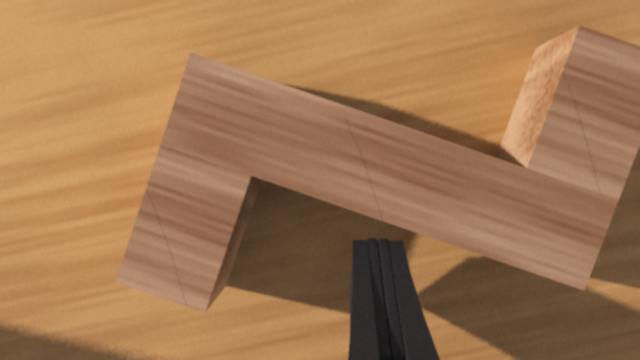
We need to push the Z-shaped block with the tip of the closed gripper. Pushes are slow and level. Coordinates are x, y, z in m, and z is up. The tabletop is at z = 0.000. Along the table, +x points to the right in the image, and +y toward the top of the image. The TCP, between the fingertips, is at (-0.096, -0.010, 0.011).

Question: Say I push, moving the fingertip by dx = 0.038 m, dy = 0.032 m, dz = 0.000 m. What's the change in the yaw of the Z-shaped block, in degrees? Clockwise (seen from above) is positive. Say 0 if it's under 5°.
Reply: -32
